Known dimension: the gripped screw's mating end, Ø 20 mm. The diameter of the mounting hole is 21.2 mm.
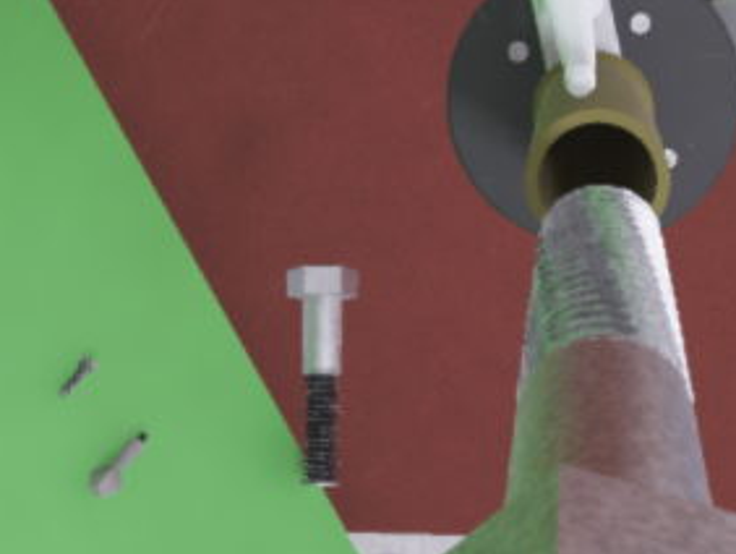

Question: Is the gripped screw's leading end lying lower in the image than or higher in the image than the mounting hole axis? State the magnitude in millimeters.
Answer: Lower, 5 mm
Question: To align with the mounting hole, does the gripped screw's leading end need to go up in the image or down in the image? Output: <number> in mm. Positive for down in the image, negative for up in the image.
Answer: -5
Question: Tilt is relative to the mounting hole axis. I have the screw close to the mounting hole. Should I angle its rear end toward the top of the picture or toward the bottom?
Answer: Top
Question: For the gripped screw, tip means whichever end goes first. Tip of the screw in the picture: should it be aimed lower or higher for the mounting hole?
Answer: lower
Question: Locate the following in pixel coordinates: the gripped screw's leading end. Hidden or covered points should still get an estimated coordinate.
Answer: (599, 241)
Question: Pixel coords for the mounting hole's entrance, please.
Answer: (597, 181)
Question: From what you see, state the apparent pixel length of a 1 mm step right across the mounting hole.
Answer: 5.7
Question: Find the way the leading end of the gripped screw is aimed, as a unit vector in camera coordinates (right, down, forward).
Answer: [0.06, -0.35, 0.93]
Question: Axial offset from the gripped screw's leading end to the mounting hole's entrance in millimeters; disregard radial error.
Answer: Can't tell exactly from nearly end-on: about 6 to 26 mm. A look from the side would settle it.
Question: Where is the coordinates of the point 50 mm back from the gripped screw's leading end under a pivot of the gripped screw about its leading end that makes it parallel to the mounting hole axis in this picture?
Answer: (605, 368)
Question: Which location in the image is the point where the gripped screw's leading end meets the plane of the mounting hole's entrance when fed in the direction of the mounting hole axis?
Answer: (597, 207)
